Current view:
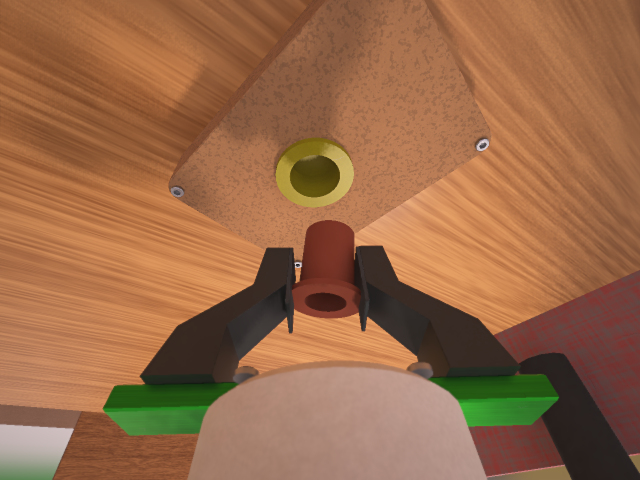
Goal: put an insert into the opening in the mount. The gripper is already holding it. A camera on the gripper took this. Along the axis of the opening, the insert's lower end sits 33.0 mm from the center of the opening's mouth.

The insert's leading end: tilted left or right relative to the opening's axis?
right
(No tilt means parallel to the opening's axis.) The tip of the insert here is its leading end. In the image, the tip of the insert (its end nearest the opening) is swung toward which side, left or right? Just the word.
right
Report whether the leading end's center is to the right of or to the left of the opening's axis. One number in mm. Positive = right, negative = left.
3.8
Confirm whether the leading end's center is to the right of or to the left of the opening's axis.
right
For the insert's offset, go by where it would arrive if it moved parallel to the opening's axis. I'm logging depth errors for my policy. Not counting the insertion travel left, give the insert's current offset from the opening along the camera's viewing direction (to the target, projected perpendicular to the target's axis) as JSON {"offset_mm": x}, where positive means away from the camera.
{"offset_mm": 5.8}
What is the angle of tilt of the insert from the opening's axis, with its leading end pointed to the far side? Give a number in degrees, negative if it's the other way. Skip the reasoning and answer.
-5
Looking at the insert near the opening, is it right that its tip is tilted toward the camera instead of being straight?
Yes
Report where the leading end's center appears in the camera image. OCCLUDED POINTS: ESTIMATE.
(330, 236)
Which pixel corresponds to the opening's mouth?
(315, 177)
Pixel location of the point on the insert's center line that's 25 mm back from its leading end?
(326, 291)
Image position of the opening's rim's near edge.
(312, 155)
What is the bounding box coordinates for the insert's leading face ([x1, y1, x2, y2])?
[305, 220, 354, 250]
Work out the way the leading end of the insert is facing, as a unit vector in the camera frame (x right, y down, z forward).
[0.08, -0.79, 0.61]
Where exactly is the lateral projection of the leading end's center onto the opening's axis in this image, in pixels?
(319, 227)
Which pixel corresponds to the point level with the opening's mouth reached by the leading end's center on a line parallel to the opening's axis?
(324, 186)
